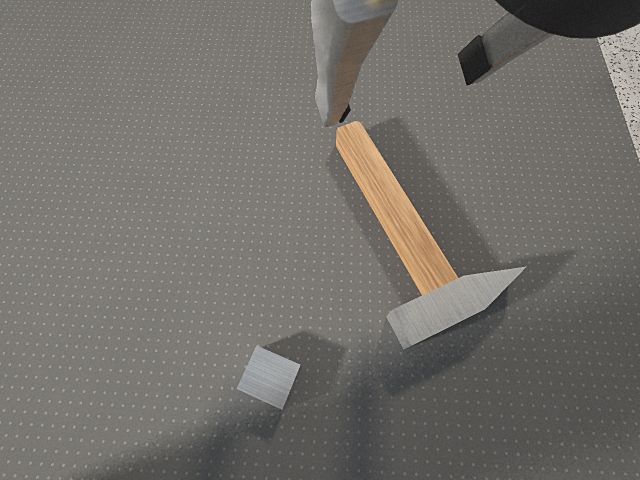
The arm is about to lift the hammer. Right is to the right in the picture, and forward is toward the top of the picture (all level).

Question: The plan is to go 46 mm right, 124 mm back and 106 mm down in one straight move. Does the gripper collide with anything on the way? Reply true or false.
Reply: true
